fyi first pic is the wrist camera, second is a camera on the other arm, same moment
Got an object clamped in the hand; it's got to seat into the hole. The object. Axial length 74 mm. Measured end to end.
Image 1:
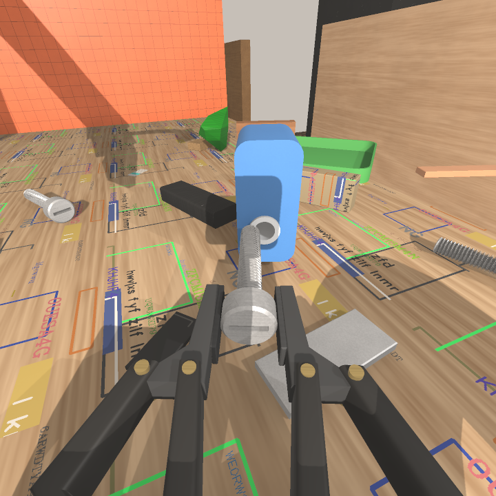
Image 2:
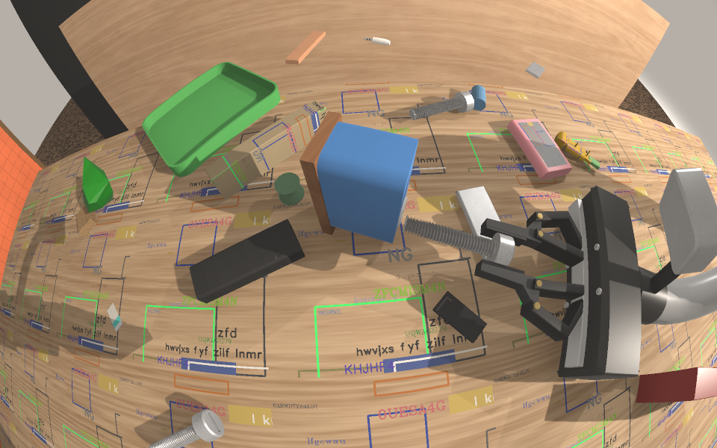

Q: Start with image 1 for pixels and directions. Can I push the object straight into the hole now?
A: No. Move the object 8.7 mm right and 0.6 mm away from the camera. Then push it straight in.
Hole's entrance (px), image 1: (264, 231)
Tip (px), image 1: (250, 232)
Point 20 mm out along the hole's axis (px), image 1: (265, 249)
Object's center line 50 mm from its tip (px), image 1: (249, 287)
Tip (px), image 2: (404, 223)
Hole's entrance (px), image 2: (403, 211)
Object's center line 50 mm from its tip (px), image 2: (476, 244)
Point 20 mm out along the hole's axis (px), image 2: (432, 219)
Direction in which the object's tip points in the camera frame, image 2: [-0.95, -0.27, 0.16]
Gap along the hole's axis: 2.6 mm
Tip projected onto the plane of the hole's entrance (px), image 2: (400, 222)
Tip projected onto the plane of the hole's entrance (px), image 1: (250, 230)

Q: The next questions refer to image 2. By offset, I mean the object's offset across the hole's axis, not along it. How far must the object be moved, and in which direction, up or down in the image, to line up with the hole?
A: 7.5 mm up

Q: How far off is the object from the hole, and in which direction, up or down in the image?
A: 7.5 mm down

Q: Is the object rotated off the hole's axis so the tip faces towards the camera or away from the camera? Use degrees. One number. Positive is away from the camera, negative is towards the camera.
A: 0
